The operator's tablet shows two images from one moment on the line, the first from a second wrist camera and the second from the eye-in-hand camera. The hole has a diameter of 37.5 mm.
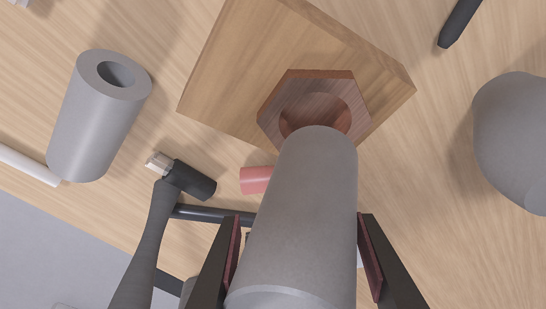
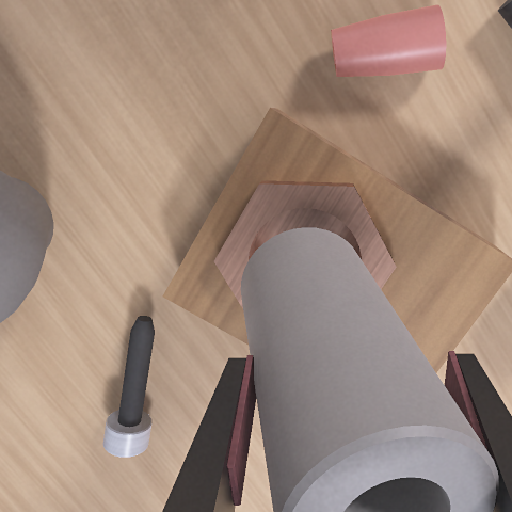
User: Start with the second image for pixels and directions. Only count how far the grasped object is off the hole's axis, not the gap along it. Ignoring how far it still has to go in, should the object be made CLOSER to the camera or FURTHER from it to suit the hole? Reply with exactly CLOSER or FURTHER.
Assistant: FURTHER
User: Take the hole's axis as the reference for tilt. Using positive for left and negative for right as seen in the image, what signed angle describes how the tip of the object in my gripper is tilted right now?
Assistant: 13°
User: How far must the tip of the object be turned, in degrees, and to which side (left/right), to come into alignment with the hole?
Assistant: 13 degrees, right
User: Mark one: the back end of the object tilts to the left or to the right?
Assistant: right
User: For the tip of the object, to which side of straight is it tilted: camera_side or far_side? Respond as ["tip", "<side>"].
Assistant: ["tip", "camera_side"]
